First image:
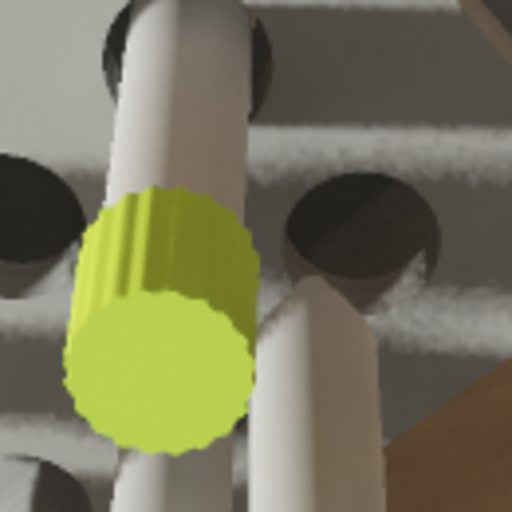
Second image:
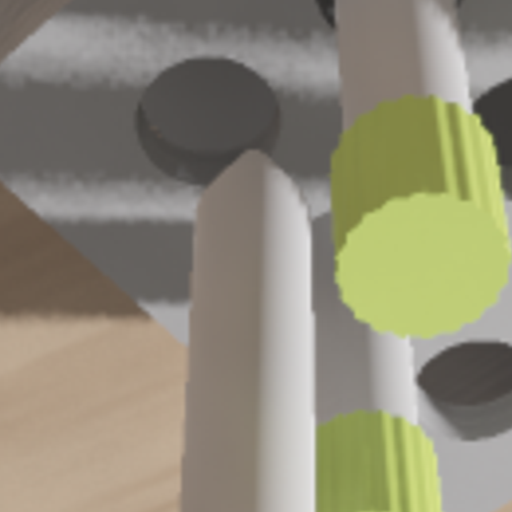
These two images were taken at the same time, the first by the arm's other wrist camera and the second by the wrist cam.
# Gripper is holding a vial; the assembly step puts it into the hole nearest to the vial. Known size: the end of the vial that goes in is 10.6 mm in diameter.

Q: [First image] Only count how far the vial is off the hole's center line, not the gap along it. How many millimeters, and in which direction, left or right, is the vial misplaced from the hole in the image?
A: 4.3 mm, left
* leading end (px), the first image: (312, 288)
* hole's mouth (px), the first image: (360, 245)
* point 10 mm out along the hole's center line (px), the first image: (362, 308)
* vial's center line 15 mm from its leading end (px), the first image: (314, 391)
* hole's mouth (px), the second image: (208, 123)
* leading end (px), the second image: (253, 161)
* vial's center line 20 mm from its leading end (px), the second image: (251, 286)
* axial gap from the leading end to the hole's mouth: 0.0068 m
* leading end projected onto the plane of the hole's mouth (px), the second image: (252, 122)
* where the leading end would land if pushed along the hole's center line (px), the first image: (312, 246)
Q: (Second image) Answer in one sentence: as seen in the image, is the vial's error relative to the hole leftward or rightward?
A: Its error is rightward.
